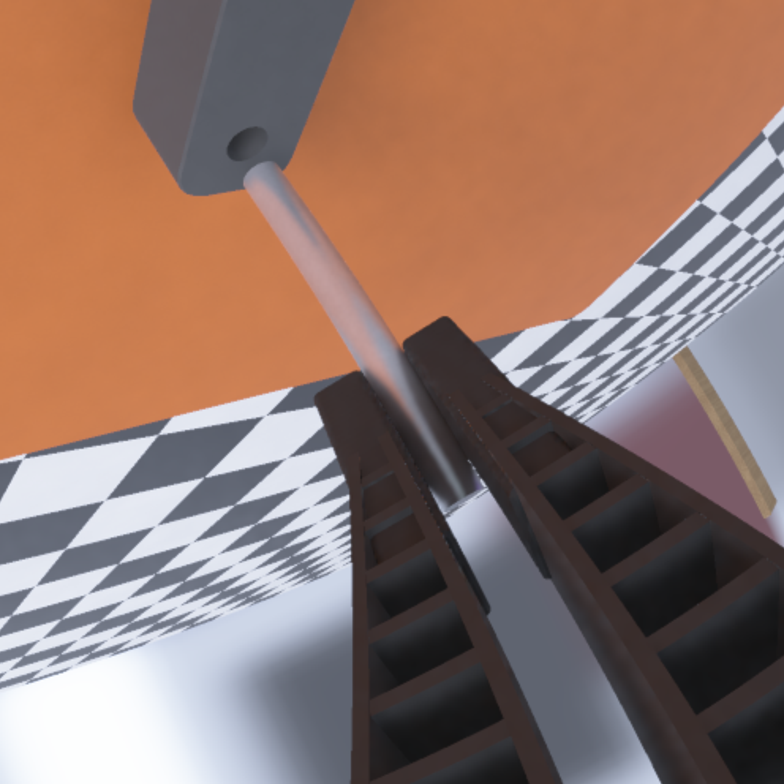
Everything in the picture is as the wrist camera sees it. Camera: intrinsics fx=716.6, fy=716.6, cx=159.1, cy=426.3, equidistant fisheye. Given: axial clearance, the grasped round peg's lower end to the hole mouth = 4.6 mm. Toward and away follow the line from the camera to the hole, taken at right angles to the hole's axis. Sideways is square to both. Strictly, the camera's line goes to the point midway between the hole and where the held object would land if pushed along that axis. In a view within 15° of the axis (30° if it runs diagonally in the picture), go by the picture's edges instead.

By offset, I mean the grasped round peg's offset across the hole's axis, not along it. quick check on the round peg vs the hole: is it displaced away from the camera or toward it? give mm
away from the camera, 3.3 mm
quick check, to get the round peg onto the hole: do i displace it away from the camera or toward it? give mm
toward the camera, 3.3 mm
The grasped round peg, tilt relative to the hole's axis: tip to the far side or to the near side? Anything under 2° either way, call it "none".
none
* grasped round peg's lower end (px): (261, 176)
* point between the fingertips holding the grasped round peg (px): (401, 393)
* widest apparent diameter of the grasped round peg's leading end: 40 px
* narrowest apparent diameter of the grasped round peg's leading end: 23 px
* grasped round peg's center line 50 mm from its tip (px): (425, 433)
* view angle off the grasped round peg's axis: 55°
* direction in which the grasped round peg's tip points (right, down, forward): [-0.40, -0.84, 0.37]
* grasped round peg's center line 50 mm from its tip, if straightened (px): (425, 433)
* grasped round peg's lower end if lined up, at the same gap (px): (260, 162)
